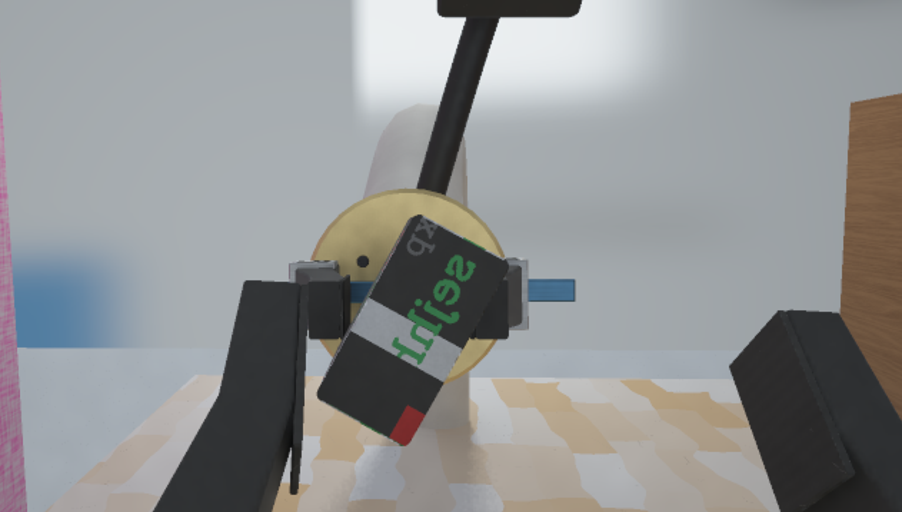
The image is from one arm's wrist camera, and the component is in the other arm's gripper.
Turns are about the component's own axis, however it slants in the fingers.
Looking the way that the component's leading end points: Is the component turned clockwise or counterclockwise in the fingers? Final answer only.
Counterclockwise
